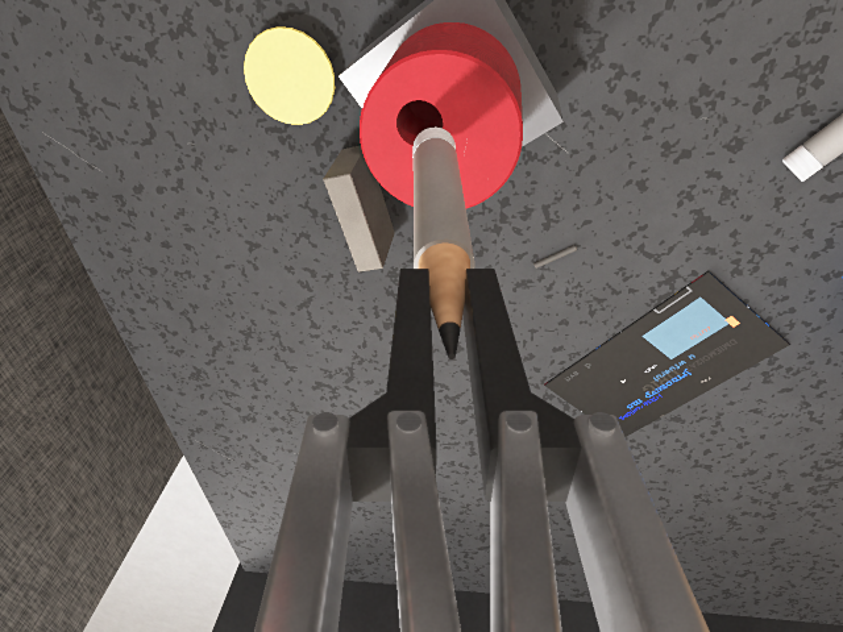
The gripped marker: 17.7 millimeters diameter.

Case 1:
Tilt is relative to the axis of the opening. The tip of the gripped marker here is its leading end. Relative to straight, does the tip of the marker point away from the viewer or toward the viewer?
away

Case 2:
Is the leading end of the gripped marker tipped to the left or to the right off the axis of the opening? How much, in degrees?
Left, 8 degrees

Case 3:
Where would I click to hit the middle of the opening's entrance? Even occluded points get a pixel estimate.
(419,124)

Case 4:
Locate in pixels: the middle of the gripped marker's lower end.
(434,147)

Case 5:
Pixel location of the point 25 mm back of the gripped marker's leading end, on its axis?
(436,171)

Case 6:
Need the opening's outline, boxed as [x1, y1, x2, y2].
[396, 100, 442, 147]

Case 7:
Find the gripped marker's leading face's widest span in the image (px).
37 px

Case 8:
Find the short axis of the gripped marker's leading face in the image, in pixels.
36 px

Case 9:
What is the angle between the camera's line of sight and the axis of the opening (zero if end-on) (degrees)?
20 degrees

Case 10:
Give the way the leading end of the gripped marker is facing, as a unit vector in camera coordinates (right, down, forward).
[0.00, -0.61, 0.80]

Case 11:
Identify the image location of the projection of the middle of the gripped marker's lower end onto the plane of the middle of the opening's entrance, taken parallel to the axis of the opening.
(438,131)
